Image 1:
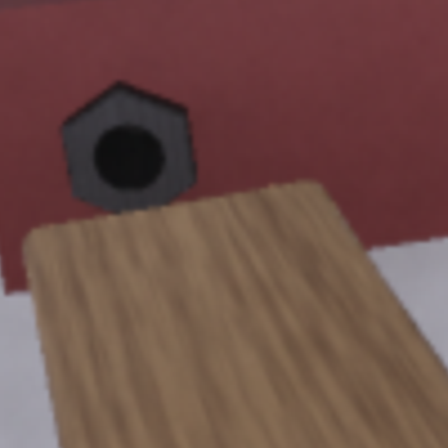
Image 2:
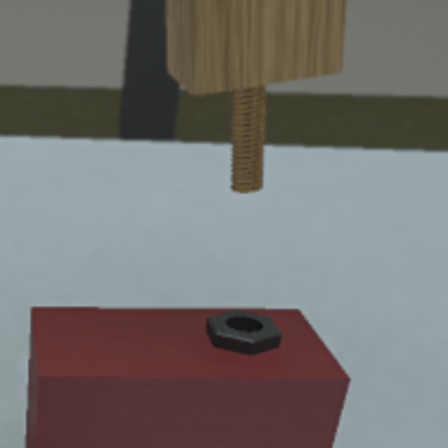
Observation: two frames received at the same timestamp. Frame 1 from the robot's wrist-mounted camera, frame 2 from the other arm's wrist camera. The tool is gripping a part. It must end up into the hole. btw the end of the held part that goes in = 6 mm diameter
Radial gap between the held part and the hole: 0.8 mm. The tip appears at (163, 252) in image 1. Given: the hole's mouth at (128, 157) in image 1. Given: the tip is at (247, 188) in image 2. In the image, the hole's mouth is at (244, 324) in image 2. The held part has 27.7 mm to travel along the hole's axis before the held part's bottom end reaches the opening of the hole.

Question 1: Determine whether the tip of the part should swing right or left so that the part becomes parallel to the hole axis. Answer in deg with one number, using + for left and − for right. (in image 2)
+8
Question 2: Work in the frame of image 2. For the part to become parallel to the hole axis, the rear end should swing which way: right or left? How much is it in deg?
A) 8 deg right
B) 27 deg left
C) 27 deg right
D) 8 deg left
A
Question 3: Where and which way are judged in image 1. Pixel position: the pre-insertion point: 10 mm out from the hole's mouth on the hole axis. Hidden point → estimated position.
(125, 189)
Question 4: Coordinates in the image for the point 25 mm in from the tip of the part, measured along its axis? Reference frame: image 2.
(249, 45)
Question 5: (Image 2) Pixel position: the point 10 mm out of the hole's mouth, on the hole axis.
(252, 278)
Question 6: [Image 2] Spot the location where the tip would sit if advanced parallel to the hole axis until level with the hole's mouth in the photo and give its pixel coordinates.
(223, 323)
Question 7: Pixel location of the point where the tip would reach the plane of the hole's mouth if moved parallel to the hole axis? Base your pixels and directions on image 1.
(167, 156)
